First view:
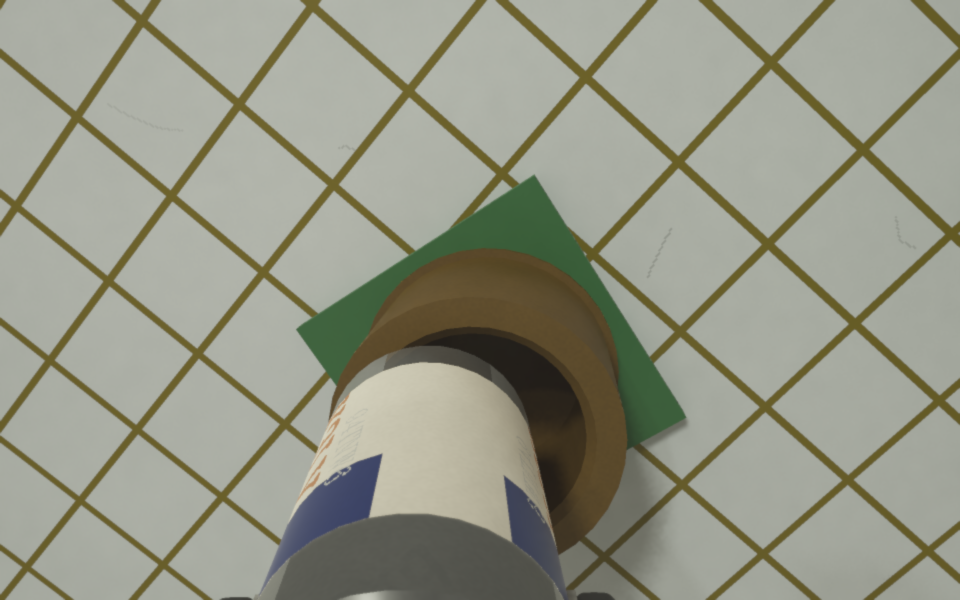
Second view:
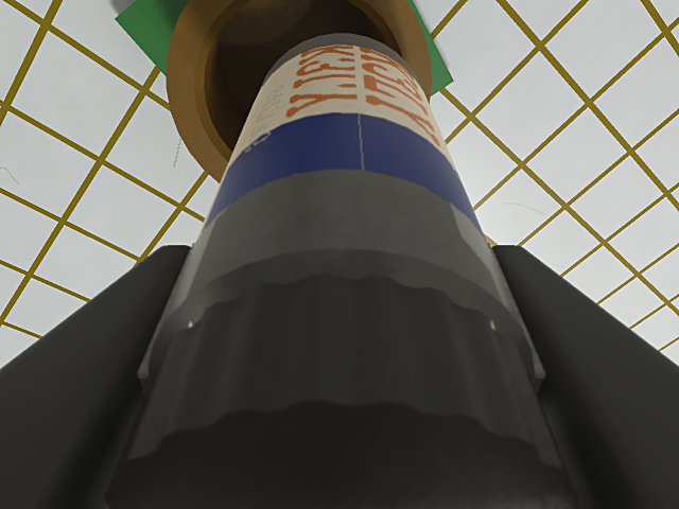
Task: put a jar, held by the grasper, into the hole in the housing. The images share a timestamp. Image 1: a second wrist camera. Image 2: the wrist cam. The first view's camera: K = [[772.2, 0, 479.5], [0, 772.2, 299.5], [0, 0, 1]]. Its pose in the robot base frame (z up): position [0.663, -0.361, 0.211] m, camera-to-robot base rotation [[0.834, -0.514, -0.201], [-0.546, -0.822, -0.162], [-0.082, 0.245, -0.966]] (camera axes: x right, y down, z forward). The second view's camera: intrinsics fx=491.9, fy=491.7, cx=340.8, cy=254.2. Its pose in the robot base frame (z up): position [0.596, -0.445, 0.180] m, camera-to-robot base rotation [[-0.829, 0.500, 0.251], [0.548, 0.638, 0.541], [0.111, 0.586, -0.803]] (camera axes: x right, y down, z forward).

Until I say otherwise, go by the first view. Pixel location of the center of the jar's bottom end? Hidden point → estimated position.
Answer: [430, 436]
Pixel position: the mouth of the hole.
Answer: [475, 442]
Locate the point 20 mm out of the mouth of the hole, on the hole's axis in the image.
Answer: [465, 488]
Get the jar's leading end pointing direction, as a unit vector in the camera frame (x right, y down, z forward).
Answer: [-0.03, -0.24, 0.97]
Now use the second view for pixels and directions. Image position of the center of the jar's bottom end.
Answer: [341, 121]
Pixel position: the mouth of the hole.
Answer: [302, 98]
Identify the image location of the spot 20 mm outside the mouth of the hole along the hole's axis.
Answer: [307, 130]
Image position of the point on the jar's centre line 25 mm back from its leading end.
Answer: [341, 169]
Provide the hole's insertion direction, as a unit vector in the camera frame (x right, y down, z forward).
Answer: [-0.11, -0.59, 0.80]
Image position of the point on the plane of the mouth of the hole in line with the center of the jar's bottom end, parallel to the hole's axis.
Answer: [338, 112]
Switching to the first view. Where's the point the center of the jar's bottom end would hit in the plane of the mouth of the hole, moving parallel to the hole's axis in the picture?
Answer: [434, 424]
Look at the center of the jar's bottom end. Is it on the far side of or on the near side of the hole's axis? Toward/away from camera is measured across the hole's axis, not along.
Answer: near side
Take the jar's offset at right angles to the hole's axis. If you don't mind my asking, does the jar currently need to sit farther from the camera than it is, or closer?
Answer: farther
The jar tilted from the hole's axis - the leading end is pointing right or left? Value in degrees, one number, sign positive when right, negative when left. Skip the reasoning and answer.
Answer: -6
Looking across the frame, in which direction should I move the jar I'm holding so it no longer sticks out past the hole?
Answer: To the right.
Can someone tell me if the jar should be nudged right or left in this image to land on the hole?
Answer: It should be nudged right.
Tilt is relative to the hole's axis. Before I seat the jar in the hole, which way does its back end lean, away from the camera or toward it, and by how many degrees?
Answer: Toward the camera, by 2 degrees.
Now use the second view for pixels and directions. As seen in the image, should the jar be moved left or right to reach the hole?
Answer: Left
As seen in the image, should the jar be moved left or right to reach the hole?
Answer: Left
